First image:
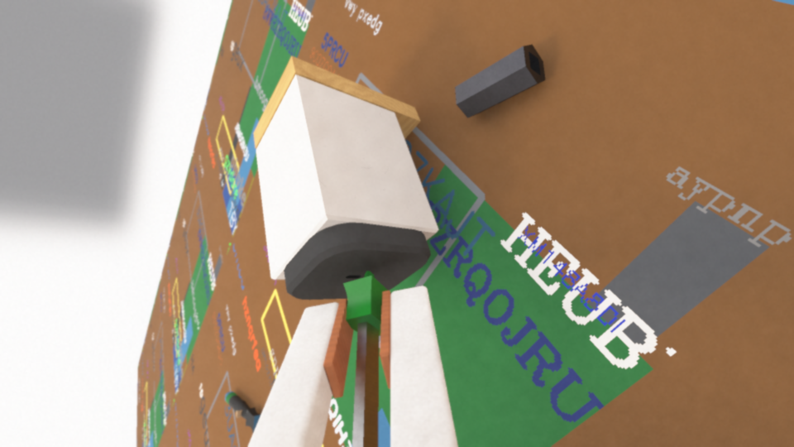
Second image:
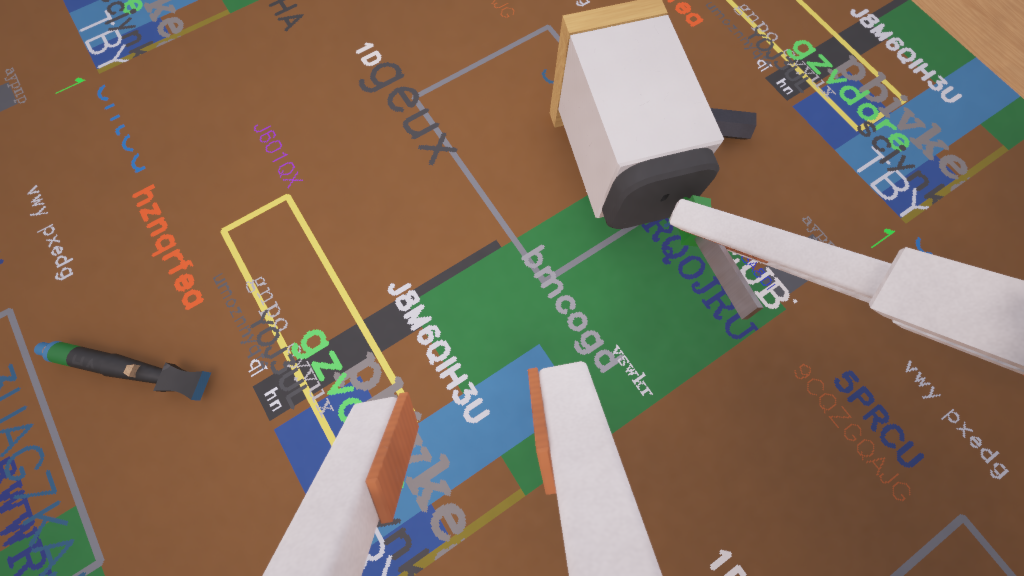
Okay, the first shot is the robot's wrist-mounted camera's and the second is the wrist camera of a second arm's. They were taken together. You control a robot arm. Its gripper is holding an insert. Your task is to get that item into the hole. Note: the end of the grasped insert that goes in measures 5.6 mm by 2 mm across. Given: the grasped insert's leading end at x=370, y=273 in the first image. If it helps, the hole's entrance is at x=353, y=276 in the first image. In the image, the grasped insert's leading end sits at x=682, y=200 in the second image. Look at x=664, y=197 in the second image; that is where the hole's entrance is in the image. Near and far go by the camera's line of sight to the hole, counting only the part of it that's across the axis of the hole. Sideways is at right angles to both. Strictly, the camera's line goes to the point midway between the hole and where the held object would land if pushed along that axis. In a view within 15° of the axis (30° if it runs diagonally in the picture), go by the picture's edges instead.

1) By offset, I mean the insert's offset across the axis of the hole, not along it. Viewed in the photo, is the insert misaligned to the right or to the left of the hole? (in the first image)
Right
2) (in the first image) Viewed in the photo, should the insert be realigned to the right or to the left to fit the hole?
Left
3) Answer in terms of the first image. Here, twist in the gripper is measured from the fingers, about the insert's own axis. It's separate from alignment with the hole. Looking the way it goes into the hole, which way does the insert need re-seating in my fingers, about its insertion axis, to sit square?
Clockwise
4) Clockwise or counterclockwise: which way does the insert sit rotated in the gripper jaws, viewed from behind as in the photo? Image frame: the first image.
Counterclockwise
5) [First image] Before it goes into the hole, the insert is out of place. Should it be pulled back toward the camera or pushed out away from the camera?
Pushed out
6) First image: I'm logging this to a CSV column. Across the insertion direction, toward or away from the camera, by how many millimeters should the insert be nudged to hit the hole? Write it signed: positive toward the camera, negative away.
-5.3
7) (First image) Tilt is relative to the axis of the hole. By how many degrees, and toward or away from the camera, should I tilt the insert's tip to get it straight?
10 degrees, toward the camera.
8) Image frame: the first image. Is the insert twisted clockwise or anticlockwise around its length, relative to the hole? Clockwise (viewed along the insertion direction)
clockwise
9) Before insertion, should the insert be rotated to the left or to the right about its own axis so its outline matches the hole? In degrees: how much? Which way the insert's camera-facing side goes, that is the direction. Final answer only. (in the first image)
left, 28°
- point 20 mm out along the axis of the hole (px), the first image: x=366, y=331
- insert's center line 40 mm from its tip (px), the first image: x=366, y=400
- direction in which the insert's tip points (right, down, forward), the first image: [-0.02, -0.78, 0.62]
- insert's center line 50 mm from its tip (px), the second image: x=741, y=295
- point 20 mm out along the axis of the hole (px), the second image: x=681, y=239
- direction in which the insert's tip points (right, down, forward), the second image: [-0.23, -0.80, 0.55]
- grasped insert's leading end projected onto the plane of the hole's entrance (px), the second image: x=680, y=195
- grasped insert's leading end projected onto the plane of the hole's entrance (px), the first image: x=368, y=267
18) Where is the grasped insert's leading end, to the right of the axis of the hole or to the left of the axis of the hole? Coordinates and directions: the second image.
right
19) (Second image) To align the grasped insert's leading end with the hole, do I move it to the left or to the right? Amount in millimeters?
left, 6.3 mm
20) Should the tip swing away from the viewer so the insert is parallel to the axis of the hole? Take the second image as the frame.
no
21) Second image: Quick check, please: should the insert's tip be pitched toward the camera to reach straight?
Yes
